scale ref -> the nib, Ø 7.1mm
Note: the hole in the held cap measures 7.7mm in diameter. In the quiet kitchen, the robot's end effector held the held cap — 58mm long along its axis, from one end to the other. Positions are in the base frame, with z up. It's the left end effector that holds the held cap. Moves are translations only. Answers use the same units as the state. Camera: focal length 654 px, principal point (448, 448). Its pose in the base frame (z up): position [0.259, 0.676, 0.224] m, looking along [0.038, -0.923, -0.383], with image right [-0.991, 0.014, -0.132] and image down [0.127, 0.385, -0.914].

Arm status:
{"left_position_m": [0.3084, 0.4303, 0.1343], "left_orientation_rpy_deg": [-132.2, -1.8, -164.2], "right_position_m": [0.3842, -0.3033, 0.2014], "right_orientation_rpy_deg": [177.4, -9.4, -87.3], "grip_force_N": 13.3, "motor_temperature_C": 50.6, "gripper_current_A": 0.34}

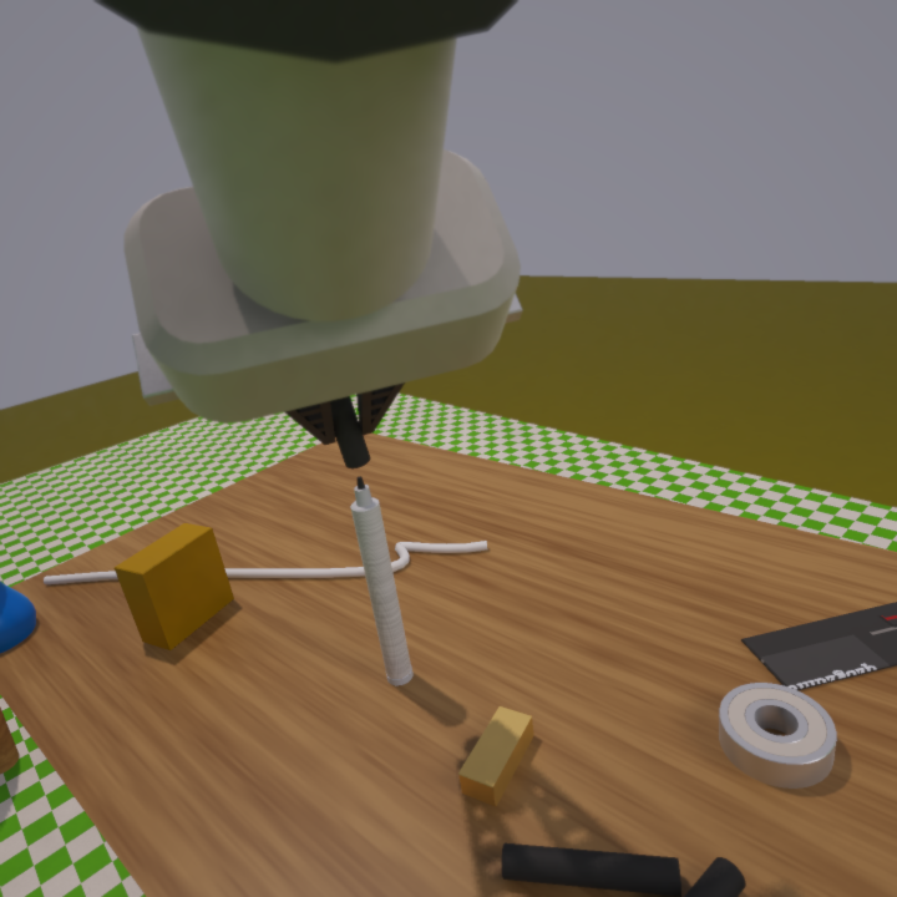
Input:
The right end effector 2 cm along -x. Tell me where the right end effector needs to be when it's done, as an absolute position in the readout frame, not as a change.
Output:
[0.3642, -0.3033, 0.2014]
